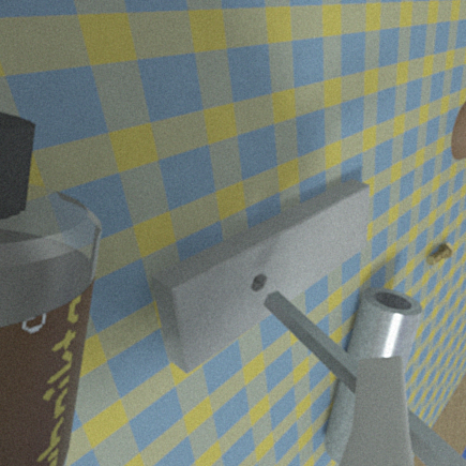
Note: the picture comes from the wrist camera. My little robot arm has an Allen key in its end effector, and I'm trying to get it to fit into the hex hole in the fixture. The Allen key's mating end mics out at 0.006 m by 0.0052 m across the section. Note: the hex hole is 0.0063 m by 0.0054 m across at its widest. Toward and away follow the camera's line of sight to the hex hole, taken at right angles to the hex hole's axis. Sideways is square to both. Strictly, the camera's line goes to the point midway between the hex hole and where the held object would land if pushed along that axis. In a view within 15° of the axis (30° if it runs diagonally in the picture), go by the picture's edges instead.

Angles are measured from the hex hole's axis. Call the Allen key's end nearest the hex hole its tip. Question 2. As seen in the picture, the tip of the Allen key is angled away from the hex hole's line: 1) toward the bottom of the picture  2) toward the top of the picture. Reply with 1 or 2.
2
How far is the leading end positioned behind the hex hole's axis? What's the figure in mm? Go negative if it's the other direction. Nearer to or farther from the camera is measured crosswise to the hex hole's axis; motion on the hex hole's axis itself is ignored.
-5
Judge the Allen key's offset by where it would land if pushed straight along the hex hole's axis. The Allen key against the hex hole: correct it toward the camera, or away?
away
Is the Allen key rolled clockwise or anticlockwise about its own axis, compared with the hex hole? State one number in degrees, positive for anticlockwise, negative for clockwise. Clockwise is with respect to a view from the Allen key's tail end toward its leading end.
-2.1
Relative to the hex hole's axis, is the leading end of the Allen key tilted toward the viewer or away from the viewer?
away
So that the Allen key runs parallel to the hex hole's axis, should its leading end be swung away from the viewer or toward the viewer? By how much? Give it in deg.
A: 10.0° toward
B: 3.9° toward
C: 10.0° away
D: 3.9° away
A
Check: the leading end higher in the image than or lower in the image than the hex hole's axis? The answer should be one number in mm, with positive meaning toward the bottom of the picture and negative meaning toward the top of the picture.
2
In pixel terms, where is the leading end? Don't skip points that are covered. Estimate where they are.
(272, 299)
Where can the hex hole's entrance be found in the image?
(259, 282)
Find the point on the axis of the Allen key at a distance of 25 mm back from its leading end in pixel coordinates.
(326, 351)
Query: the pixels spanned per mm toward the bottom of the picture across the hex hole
3.5
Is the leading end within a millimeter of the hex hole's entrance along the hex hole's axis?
no
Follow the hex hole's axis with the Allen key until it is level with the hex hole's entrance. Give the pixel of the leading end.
(244, 284)
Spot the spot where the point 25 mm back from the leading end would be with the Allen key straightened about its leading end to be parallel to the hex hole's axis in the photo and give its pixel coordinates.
(344, 340)
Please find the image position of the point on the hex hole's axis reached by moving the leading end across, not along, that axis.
(286, 297)
